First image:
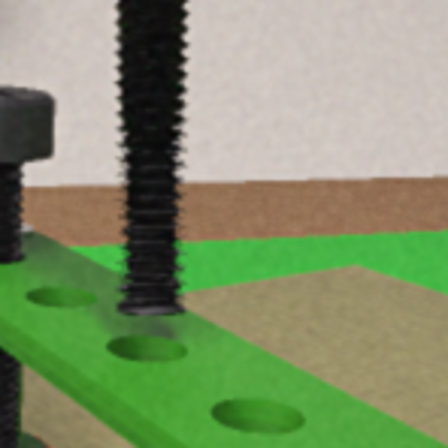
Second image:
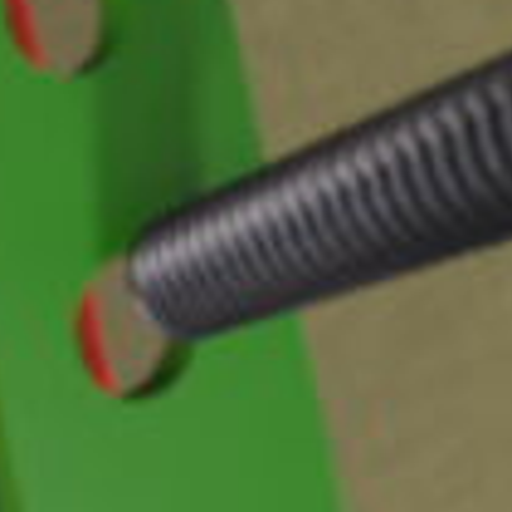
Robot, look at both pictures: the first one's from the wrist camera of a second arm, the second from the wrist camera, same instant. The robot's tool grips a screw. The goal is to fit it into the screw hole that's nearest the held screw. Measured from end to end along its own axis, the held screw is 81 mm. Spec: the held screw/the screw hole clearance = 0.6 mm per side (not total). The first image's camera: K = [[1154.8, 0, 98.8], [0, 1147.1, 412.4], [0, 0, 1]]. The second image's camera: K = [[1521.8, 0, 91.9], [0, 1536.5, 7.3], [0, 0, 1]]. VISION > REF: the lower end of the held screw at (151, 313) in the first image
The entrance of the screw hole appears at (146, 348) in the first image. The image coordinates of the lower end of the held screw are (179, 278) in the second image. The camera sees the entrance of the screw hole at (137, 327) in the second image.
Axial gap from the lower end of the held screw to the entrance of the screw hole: 4.5 mm
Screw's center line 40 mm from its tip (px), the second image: (475, 160)
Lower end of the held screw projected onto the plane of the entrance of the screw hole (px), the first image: (149, 339)
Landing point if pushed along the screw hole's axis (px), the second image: (153, 276)
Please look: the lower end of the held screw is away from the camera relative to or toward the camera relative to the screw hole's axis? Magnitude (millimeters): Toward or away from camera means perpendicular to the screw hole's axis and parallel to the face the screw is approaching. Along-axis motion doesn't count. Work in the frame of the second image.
Away, 1.4 mm
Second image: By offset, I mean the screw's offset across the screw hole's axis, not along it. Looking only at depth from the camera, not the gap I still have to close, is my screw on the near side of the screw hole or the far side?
It's on the far side.
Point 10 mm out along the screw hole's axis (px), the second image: (195, 334)
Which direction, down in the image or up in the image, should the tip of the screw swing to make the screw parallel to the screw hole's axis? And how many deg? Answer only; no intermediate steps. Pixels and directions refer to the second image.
Up, 13 degrees
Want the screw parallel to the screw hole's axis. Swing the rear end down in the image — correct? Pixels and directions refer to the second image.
Yes
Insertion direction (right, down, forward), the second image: [-0.48, 0.12, 0.87]
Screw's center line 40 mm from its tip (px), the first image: (151, 59)
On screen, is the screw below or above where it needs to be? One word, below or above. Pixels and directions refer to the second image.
above
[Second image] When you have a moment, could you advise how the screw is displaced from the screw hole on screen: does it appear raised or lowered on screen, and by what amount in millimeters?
Raised, 4.7 mm
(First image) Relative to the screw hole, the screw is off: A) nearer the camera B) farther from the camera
B
